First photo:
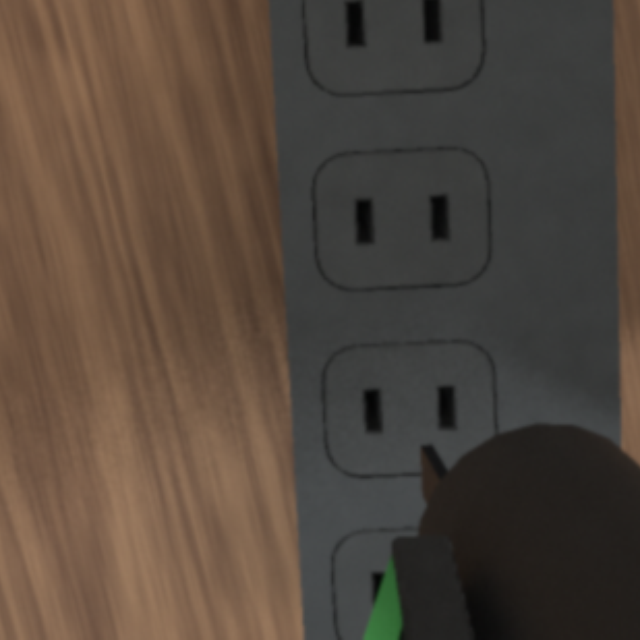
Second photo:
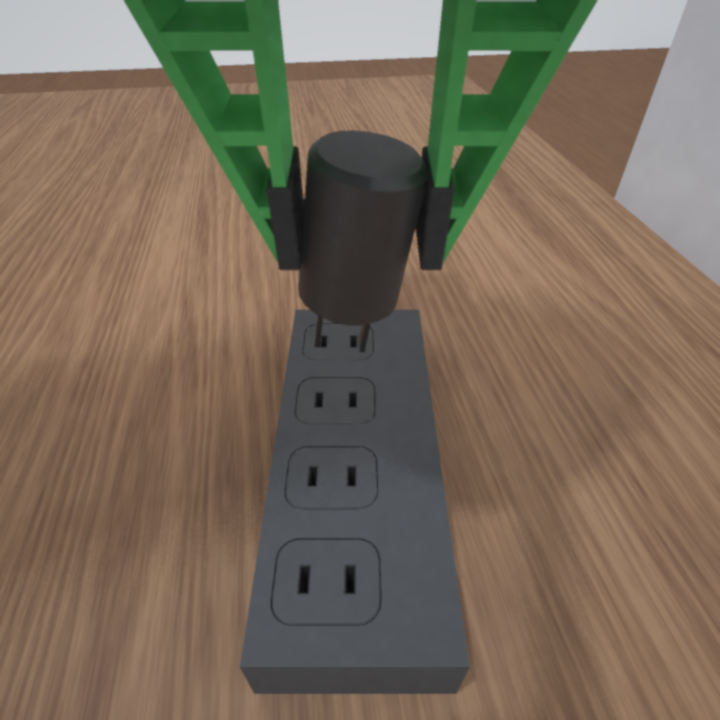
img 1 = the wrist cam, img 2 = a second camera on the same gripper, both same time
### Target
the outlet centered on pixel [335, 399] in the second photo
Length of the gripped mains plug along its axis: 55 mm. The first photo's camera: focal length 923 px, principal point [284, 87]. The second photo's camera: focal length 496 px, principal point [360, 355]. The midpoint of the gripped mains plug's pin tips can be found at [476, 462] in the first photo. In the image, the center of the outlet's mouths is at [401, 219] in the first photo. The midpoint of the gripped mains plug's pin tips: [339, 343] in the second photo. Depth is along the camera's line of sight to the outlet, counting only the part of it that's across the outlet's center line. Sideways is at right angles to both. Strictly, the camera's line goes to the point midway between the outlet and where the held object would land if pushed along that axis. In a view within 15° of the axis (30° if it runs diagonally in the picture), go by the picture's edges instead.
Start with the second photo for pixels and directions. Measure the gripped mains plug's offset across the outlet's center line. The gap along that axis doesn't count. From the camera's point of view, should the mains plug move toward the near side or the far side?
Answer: Toward the far side.
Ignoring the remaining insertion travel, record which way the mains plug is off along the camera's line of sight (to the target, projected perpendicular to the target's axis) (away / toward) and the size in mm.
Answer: Toward, 19.4 mm
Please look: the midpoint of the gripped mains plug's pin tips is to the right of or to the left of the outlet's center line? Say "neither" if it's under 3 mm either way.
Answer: neither
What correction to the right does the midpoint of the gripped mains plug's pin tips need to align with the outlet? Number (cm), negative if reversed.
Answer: -0.21
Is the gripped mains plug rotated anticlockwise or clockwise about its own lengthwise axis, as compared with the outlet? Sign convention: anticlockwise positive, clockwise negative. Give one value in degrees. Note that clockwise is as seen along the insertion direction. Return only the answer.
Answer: 0
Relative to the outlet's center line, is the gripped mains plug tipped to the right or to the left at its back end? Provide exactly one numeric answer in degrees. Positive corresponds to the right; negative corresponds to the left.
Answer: 8
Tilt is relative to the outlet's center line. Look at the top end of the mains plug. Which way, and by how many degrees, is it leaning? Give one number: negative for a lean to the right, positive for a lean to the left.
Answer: -8°
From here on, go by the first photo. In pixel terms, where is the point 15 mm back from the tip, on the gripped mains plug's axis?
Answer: [524, 533]
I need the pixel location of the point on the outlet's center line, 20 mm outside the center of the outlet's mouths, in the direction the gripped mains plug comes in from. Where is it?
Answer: [416, 252]
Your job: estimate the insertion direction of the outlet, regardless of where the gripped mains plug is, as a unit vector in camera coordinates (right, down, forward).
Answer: [0.02, -0.10, 1.00]
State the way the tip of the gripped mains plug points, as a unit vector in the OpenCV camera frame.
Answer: [-0.13, -0.10, 0.99]
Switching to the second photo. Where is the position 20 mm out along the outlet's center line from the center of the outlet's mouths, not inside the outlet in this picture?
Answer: [333, 361]
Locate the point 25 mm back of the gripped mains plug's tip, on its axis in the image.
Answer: [351, 270]
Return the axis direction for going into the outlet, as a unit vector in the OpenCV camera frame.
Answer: [0.00, 0.73, 0.68]
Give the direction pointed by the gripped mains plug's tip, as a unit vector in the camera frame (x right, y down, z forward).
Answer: [-0.14, 0.72, 0.68]
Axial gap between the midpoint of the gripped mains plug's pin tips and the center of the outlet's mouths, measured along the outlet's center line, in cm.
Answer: 4.52 cm
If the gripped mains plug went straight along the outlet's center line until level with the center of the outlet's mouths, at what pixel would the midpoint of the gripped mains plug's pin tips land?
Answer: [343, 440]
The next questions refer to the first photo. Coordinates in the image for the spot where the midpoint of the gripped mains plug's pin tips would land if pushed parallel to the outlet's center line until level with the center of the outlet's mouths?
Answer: [426, 329]
